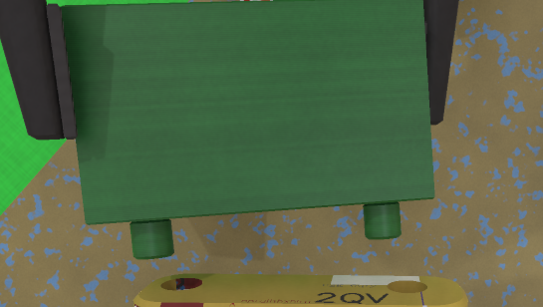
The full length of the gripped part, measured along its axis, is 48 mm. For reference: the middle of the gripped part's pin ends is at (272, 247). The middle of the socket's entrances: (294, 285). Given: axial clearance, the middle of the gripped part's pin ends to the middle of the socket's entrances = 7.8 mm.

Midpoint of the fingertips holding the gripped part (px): (262, 130)
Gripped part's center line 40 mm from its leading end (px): (255, 52)
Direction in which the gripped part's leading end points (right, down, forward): [0.07, 0.99, 0.09]
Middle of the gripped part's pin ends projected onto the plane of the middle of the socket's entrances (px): (273, 282)

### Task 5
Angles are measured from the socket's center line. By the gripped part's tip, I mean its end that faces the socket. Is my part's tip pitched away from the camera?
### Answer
No.

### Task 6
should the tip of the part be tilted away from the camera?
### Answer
yes

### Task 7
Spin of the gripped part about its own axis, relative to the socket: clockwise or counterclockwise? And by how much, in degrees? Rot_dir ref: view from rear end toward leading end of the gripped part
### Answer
Counterclockwise, 10°

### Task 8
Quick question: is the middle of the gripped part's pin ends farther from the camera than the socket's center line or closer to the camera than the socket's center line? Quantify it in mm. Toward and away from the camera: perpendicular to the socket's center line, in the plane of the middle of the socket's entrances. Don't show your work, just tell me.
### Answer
Farther, 2.2 mm

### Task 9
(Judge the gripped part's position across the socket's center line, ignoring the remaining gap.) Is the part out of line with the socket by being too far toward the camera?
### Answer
No

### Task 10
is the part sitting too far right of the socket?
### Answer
no

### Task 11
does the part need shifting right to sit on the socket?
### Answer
yes

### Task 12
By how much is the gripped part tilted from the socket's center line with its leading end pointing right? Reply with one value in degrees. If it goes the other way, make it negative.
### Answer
+3

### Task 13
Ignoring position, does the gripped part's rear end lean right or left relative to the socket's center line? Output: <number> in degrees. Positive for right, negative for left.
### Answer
-3

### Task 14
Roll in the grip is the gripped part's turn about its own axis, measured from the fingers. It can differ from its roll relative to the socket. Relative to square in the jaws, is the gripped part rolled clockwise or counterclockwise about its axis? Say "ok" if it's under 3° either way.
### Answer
Clockwise
